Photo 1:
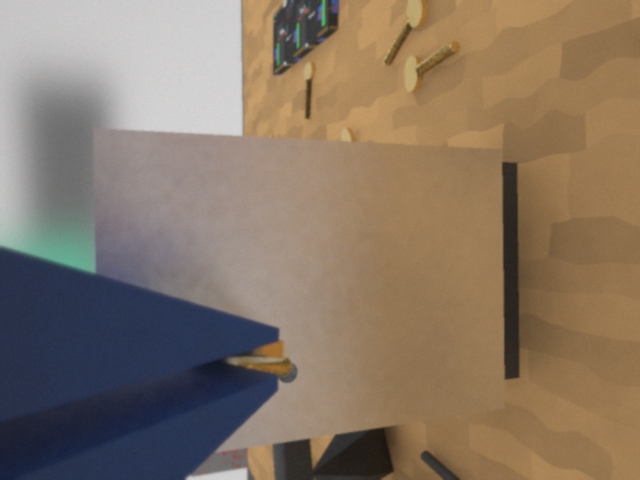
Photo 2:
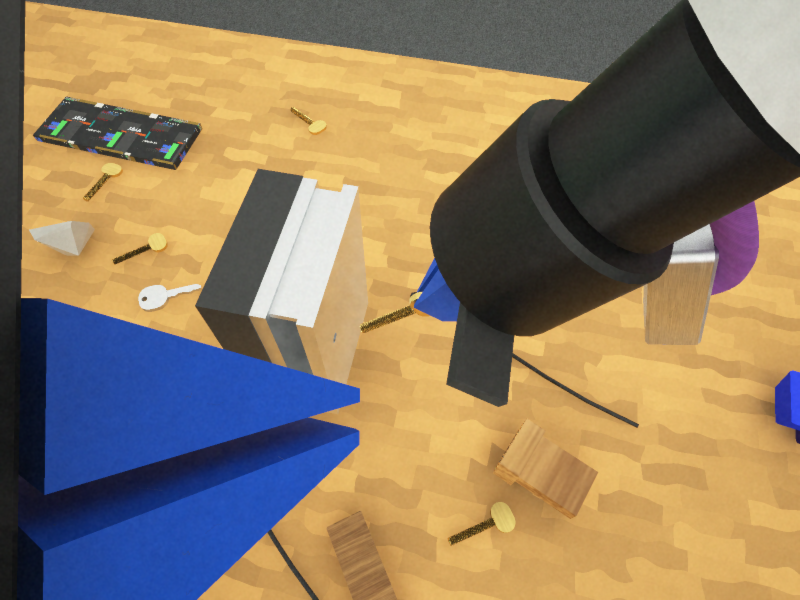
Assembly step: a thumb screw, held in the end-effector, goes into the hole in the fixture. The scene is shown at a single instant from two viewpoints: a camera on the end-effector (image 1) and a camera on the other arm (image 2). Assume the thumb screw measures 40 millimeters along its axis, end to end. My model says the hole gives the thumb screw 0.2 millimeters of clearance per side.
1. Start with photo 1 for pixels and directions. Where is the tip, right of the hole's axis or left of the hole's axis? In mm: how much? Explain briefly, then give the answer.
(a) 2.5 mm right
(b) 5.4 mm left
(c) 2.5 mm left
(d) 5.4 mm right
Tip at (281,365), hole at (287,372)
Gap along the axis ≈ 12.9 mm
Pushed straight in, it lands at (267,354)
Its miss has a component of 20.7 px left
Scale that way ≈ 3.83 px/mm
Offset = 20.7 / 3.83 = 5.4 mm
=> b

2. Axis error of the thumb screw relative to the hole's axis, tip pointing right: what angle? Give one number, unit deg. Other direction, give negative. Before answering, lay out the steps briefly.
Tip at (281,365)
30 mm back along its center line: (243,353)
If it were straight, that would be at (330,403)
The difference has a component of 78.8 px left
At about 5.46 px/mm, that's 78.8 / 5.46 = 14.4 mm
Its tail end leans asin(14.4 / 30) = 29° that way, so its tip points right
=> 29

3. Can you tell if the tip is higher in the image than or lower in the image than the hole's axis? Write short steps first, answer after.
Tip at (281,365), hole at (287,372)
Gap along the axis ≈ 12.9 mm
Pushed straight in, it lands at (267,354)
Its miss has a component of 19.9 px up in the image
Scale that way ≈ 3.96 px/mm
Offset = 19.9 / 3.96 = 5.0 mm
=> higher

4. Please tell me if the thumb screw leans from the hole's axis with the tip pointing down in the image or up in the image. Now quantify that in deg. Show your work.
Tip at (281,365)
30 mm back along its center line: (243,353)
If it were straight, that would be at (330,403)
The difference has a component of 49.9 px up in the image
At about 5.66 px/mm, that's 49.9 / 5.66 = 8.8 mm
Its tail end leans asin(8.8 / 30) = 17° that way, so its tip points down in the image
=> down, 17 degrees

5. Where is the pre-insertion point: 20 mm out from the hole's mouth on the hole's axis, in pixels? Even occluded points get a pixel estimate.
(314,393)

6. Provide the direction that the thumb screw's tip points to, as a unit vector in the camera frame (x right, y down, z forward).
[0.16, 0.29, 0.94]

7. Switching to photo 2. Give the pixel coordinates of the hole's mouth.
(334,337)

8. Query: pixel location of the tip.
(362,328)

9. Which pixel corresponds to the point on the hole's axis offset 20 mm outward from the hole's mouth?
(374,345)

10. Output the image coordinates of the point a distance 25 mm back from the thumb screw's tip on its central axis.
(407,311)

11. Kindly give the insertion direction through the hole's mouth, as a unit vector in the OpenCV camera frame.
[-0.98, -0.18, 0.09]

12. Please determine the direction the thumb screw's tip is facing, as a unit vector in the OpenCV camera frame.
[-0.87, 0.35, 0.34]

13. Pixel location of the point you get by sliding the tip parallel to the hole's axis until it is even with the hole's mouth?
(336,323)

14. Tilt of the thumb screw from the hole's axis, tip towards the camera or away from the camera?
away

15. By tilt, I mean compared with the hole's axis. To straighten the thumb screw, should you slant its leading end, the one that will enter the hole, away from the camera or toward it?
toward
